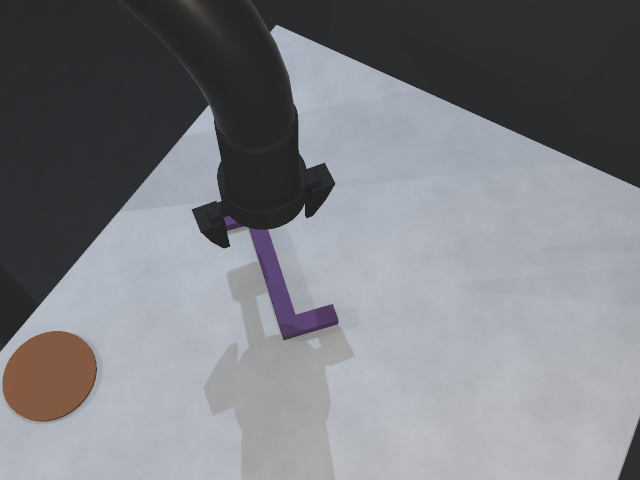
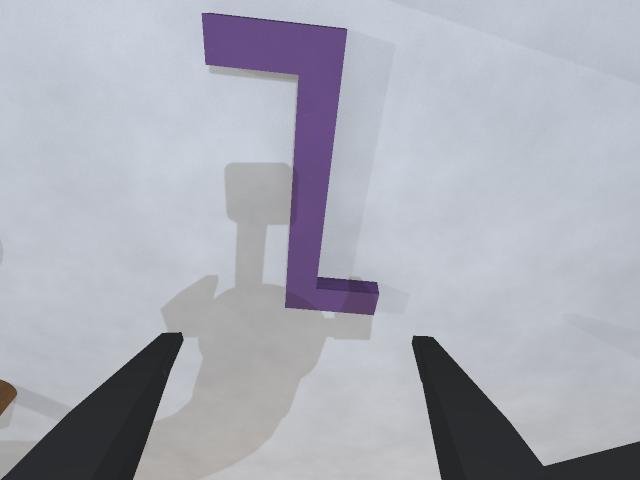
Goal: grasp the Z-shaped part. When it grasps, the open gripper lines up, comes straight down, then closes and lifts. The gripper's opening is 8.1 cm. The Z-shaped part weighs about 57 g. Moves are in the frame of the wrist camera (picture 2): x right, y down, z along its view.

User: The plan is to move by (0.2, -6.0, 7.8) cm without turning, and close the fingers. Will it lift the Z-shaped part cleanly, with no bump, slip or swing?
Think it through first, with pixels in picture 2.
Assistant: Open fingertips: (239, 195) and (380, 196)
Their height above the table: 0.7 cm
Way in: clear.
The fingers overlap it by 0.6 cm from their tips.
Width at the pads: 1.9 cm
Once gripped, the pads press on it about 5° from head-on.
Weight: about 57 g
Center of mass: (309, 196), 0.2 cm horizontally from the middle of where it's gripped
The pads can hold that.
Answer: Yes.
